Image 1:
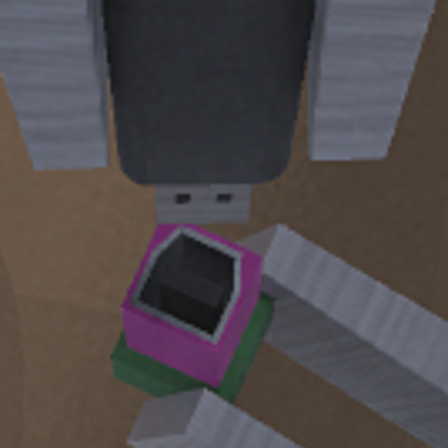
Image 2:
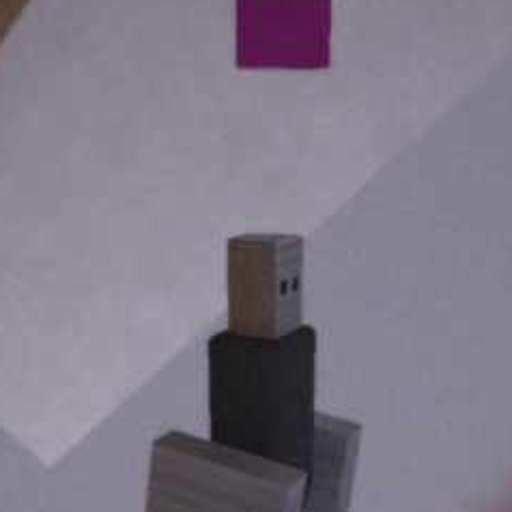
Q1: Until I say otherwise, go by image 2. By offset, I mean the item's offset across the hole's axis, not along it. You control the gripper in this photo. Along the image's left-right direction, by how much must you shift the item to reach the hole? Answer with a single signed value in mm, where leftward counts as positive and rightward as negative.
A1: -2 mm
